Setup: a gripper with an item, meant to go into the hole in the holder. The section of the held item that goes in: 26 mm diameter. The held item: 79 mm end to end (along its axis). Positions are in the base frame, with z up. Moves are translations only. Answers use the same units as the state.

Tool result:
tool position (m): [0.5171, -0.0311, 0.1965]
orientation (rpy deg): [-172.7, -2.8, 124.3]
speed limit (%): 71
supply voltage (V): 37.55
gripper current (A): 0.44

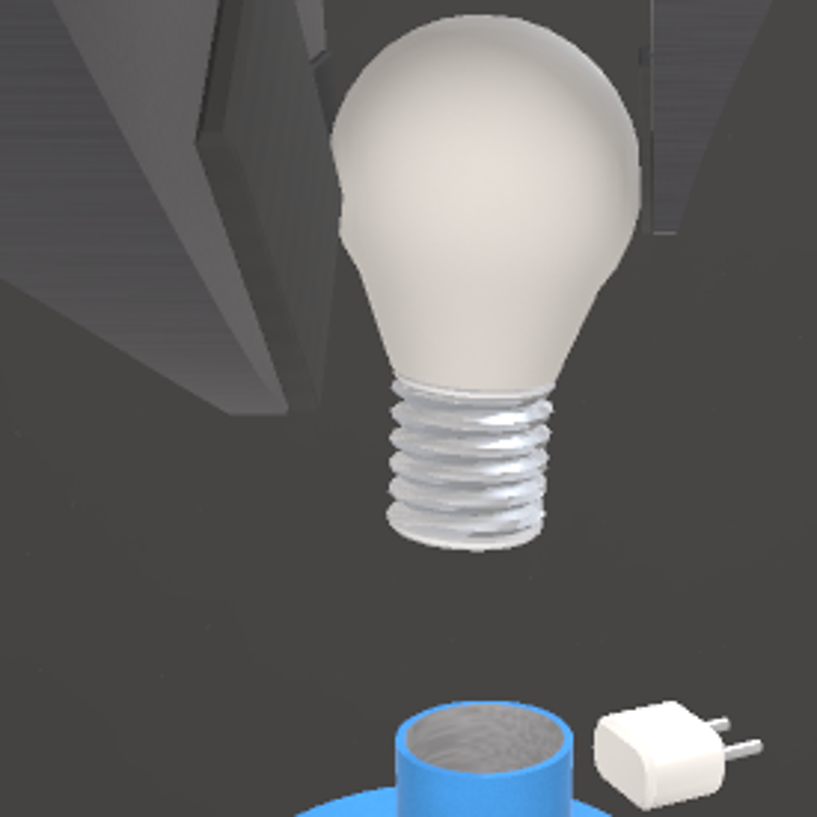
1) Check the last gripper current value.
0.44 A

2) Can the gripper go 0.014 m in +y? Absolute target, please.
[0.5171, -0.0171, 0.1965]

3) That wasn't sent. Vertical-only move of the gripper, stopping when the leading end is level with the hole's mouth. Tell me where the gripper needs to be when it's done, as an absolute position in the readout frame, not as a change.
[0.5171, -0.0311, 0.1584]
